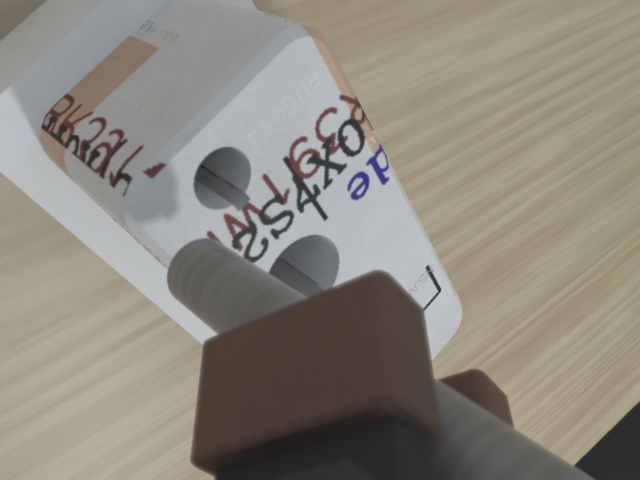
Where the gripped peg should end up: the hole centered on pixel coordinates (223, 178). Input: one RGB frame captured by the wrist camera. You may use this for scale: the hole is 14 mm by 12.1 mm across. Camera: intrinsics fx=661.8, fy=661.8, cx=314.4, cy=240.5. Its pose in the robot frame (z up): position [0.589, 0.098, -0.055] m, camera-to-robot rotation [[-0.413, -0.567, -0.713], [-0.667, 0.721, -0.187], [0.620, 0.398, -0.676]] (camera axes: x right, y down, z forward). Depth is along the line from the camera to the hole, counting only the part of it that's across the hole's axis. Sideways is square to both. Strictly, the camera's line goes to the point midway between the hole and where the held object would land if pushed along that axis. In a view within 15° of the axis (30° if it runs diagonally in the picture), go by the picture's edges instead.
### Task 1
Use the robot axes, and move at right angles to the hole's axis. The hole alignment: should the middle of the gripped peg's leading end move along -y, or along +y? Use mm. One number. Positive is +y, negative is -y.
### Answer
-15.3
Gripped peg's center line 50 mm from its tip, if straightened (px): x=412, y=454
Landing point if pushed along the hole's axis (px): x=168, y=245

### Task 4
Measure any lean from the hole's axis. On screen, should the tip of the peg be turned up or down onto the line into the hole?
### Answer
up

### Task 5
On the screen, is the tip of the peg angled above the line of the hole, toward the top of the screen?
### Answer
No
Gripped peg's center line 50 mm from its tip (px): x=409, y=424

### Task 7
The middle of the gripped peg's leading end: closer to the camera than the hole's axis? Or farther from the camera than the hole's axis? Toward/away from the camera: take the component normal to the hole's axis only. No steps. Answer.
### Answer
Closer

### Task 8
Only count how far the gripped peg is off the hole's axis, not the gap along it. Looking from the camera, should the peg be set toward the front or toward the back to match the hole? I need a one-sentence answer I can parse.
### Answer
It should be set toward the back.

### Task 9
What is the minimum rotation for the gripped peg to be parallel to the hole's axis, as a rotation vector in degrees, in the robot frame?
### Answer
[-2, -5, 0]
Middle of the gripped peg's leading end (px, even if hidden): x=197, y=270
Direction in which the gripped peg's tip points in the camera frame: [-0.60, -0.31, 0.73]

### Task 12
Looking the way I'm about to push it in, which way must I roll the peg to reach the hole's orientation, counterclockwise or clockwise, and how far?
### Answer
Clockwise, 6°.

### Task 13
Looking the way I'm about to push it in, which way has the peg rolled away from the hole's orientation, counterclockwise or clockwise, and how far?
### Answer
Counterclockwise, 6°.

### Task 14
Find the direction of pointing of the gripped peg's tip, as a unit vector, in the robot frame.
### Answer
[-0.10, 0.04, -0.99]
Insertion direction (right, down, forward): [-0.62, -0.40, 0.68]

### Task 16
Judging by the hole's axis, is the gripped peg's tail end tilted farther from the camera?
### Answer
No

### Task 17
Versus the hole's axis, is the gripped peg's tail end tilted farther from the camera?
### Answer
No
